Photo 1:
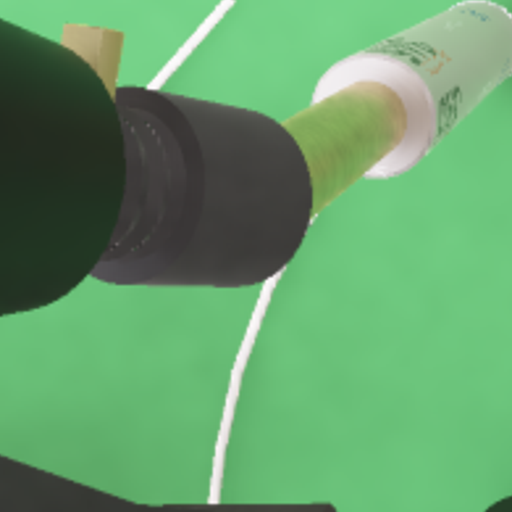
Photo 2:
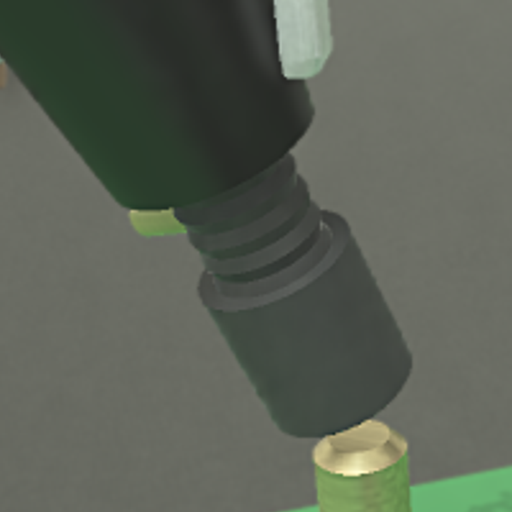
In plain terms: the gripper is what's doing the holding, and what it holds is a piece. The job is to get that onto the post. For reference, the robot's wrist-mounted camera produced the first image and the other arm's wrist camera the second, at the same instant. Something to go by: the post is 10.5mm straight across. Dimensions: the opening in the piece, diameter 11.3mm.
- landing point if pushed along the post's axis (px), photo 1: [253, 184]
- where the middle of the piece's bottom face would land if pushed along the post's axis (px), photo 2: [346, 431]
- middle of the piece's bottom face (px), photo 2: [342, 385]

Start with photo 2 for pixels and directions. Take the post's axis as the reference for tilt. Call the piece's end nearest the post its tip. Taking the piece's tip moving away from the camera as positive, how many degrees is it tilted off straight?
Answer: 8°

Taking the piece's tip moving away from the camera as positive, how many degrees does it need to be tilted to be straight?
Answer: -8°
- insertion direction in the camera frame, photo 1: [0.43, -0.05, 0.90]
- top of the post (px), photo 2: [359, 435]
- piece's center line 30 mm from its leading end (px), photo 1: [35, 174]
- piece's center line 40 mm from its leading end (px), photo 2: [177, 80]
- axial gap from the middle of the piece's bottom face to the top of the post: 5.9 mm
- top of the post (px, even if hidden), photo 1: [247, 201]
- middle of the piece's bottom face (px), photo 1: [235, 196]

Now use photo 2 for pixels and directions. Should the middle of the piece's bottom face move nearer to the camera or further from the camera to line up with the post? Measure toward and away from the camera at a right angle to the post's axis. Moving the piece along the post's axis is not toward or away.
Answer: nearer
